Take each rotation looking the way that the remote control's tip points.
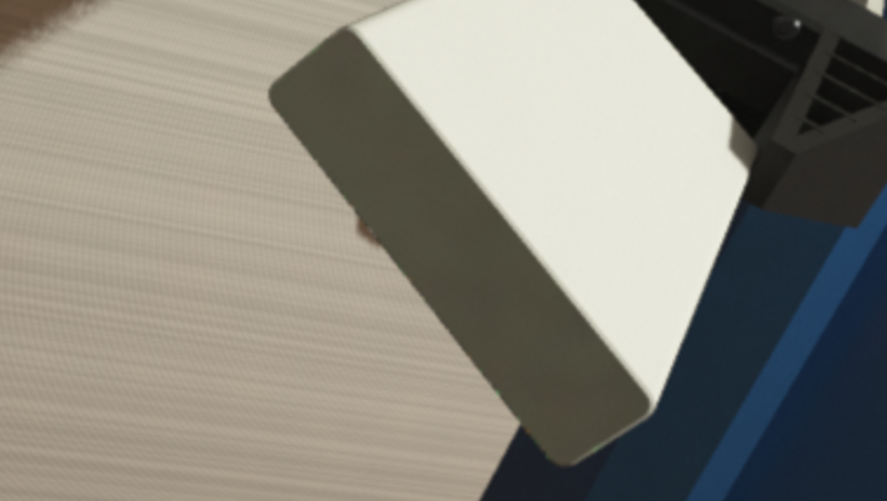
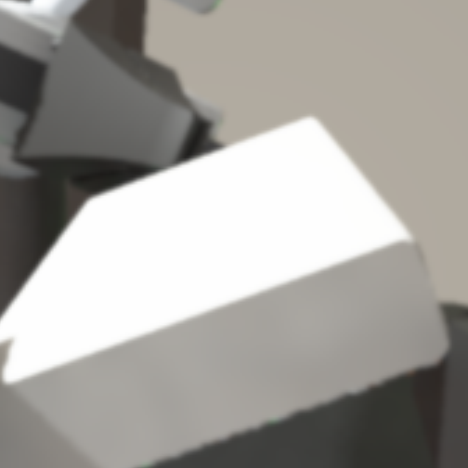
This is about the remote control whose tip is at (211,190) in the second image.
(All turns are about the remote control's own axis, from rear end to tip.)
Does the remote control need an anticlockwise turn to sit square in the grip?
No
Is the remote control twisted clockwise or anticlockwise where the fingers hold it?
Anticlockwise
